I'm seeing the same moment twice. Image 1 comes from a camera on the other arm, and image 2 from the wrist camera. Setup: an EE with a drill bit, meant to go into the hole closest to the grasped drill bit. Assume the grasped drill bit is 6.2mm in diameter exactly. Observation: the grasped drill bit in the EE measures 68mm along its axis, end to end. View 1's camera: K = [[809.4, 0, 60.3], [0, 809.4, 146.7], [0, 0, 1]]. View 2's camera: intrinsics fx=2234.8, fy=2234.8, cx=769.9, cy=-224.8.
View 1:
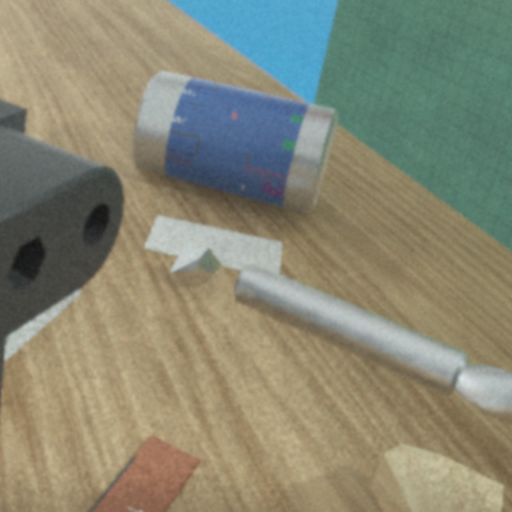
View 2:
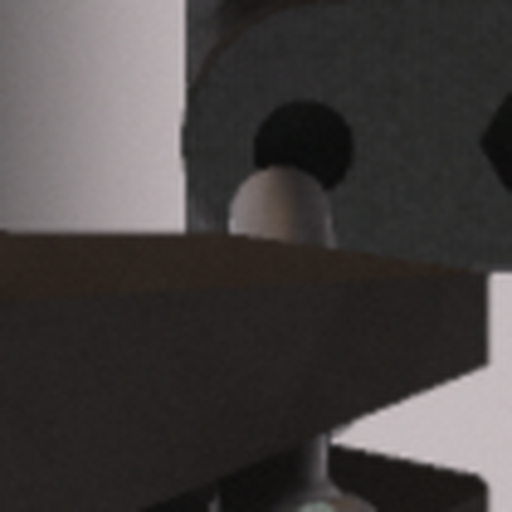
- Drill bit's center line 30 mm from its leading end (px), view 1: (454, 373)
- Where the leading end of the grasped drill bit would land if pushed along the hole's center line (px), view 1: (103, 220)
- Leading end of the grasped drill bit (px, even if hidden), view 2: (280, 213)
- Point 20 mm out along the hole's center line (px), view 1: (205, 272)
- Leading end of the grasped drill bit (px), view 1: (241, 281)
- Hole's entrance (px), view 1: (96, 224)
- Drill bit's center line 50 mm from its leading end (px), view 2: (290, 436)
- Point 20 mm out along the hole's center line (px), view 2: (309, 198)
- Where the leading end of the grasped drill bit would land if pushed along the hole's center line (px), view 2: (277, 150)
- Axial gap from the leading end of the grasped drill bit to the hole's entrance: 24.9 mm
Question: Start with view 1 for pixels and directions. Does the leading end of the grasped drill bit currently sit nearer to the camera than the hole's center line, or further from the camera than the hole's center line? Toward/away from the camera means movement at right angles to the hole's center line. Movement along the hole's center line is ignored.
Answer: Further
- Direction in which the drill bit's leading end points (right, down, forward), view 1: [-0.79, -0.31, 0.53]
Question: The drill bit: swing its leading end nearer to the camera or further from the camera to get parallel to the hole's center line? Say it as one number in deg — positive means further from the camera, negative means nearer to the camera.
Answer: 0
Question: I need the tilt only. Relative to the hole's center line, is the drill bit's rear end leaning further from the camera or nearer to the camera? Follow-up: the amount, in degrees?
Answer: 0°
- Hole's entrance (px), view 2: (303, 149)
